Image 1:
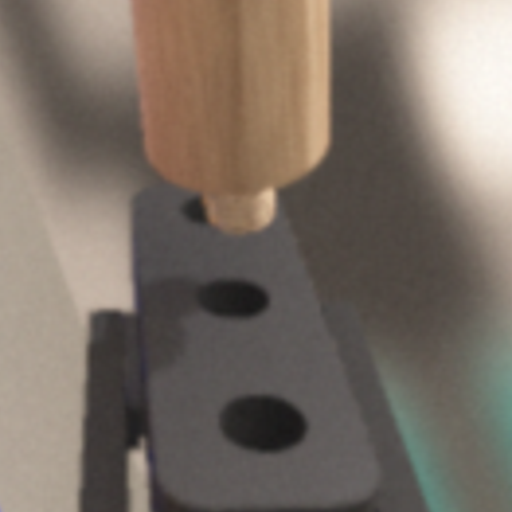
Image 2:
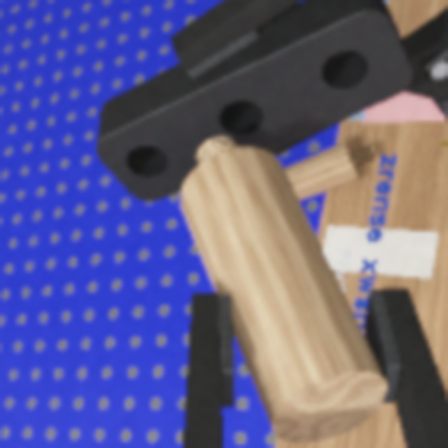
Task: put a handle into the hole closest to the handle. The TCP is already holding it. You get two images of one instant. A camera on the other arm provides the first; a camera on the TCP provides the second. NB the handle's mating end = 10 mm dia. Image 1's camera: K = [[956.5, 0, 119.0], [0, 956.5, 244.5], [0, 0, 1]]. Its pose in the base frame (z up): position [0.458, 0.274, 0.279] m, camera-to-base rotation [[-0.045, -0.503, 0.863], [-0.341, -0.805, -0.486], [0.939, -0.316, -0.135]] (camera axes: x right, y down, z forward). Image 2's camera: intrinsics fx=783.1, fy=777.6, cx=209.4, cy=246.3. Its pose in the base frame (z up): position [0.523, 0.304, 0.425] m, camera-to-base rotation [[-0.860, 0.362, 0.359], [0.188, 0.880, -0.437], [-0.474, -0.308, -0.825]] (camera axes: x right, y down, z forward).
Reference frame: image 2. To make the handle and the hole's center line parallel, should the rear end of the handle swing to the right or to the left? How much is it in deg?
14° left
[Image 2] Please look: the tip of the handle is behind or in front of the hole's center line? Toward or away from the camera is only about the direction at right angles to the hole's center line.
behind
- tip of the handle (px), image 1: (240, 212)
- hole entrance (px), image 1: (232, 298)
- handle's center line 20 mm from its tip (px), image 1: (233, 99)
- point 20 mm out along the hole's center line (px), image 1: (239, 174)
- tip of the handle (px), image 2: (216, 152)
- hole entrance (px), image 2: (241, 118)
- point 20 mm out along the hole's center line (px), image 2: (245, 172)
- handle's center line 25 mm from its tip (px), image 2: (248, 224)
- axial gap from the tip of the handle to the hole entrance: 10.6 mm
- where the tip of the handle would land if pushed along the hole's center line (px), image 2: (215, 124)
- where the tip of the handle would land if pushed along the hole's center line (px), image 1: (237, 274)
